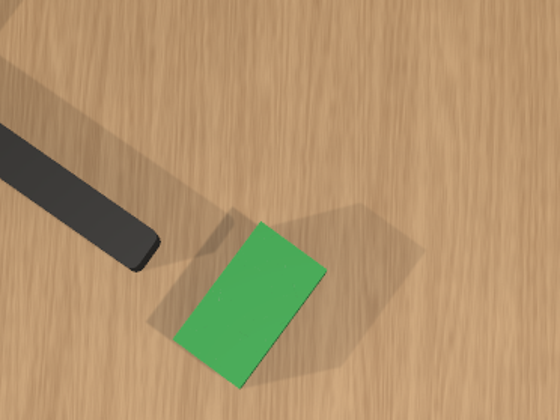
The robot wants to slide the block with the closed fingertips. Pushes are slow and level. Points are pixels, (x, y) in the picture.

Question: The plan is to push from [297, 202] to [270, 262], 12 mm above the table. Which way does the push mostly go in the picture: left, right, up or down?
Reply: down

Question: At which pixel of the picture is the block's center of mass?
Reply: [250, 306]

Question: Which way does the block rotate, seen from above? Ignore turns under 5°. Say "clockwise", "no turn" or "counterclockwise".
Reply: no turn
